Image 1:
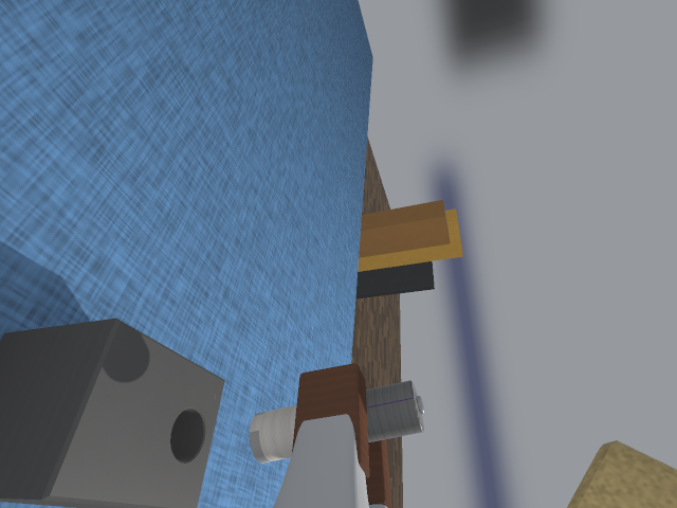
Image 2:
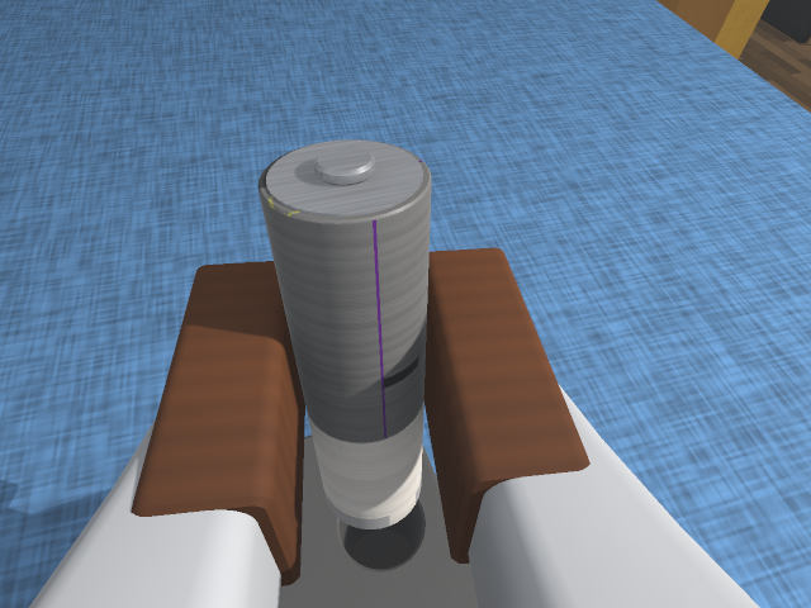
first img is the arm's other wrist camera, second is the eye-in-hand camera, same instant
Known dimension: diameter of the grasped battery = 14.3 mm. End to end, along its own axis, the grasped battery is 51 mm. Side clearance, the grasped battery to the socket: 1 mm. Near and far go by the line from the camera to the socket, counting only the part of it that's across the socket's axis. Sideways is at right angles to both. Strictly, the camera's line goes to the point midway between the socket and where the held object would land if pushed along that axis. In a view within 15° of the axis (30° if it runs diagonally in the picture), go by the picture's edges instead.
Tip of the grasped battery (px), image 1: (259, 437)
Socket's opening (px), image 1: (189, 434)
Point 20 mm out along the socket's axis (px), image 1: (241, 433)
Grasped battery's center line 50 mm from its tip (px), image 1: (418, 405)
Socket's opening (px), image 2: (381, 522)
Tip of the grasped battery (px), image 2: (373, 483)
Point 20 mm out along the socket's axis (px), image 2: (380, 486)
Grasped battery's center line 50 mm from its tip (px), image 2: (345, 172)
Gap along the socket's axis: 27.9 mm
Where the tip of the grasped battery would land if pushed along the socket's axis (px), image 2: (376, 534)
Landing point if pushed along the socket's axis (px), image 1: (184, 439)
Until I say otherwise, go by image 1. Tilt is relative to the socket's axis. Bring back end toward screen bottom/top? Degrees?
Toward screen bottom, 8.9°
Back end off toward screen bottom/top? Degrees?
Toward screen top, 8.9°
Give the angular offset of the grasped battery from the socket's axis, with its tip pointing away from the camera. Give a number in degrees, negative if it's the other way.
-3.5
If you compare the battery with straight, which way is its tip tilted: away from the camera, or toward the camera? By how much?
Toward the camera, 3.5 degrees
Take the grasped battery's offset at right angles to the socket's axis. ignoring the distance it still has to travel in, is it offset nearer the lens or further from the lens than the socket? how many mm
nearer the lens, 1.9 mm
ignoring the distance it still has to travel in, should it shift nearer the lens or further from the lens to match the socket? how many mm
further from the lens, 1.9 mm
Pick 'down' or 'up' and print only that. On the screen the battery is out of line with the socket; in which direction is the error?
down
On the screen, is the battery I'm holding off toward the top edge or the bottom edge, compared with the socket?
bottom
